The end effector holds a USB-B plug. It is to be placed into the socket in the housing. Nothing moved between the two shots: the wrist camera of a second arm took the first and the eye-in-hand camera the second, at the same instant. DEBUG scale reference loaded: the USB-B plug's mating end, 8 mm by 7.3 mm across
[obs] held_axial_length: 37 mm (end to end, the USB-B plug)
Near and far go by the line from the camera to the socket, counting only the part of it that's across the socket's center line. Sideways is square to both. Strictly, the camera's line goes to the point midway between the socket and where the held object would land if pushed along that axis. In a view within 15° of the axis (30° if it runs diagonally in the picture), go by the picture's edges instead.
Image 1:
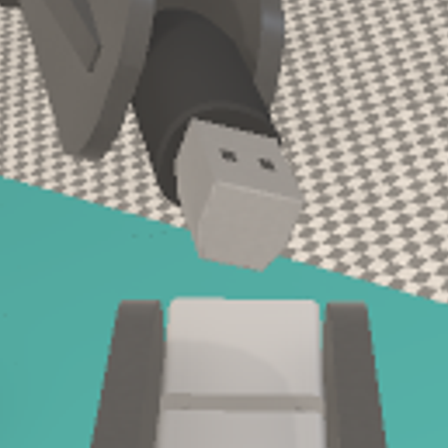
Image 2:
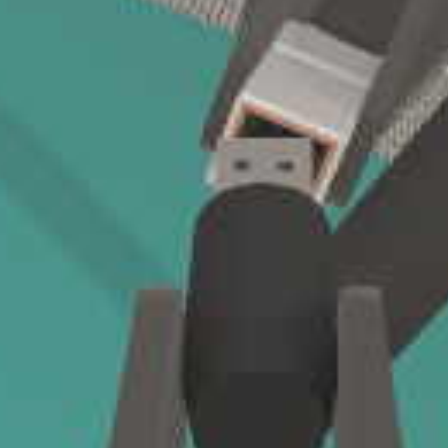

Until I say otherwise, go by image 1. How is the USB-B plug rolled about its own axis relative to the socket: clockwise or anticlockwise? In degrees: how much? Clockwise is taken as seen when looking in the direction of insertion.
Anticlockwise, 20°
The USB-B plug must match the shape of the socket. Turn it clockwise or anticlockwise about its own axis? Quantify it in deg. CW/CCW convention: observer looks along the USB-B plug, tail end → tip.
Clockwise, 20°
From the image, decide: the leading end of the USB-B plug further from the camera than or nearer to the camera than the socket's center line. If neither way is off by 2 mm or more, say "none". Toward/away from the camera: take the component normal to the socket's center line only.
Nearer
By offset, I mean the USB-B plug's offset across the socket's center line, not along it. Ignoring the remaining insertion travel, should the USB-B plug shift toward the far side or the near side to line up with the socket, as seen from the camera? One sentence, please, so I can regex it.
It should shift toward the far side.
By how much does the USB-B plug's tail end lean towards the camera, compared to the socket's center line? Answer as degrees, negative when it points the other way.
1
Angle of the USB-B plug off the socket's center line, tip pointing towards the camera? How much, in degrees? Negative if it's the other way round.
-1
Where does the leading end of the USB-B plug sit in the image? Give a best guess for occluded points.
(246, 229)
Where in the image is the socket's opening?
(244, 355)
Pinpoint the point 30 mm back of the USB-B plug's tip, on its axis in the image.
(186, 79)
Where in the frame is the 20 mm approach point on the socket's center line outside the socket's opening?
(247, 231)
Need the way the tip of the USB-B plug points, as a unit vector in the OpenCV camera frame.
[0.20, 0.50, -0.84]
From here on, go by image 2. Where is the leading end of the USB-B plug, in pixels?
(264, 173)
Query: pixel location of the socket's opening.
(274, 162)
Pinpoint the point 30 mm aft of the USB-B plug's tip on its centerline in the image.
(259, 367)
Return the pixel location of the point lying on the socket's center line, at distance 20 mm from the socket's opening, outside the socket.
(225, 257)
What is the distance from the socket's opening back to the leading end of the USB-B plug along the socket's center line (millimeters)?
11.9 mm
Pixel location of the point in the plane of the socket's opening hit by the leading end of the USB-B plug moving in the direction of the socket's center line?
(291, 122)
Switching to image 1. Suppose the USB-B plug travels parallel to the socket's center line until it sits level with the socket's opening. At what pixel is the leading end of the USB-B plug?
(244, 305)
